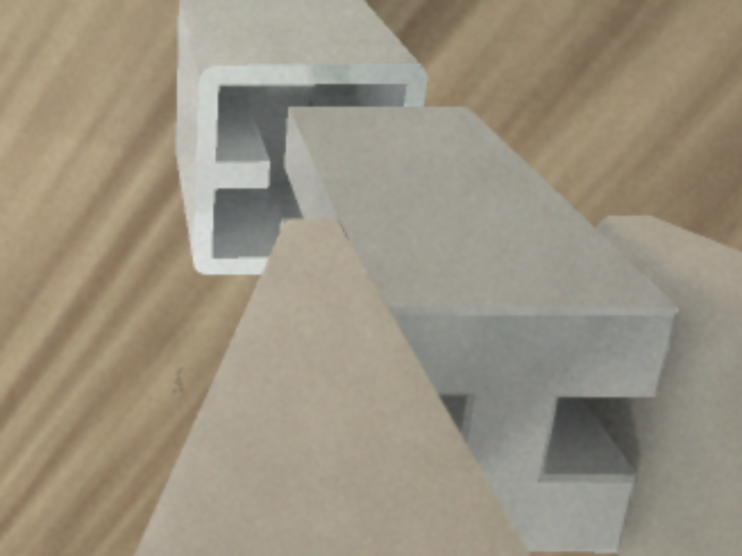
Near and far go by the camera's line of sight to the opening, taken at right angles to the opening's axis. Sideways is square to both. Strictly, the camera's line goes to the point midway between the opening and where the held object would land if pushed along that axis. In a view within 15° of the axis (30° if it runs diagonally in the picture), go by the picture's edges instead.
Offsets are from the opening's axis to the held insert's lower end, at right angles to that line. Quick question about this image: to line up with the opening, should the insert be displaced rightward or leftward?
It should be displaced leftward.
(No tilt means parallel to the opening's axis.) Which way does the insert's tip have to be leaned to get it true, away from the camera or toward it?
Toward
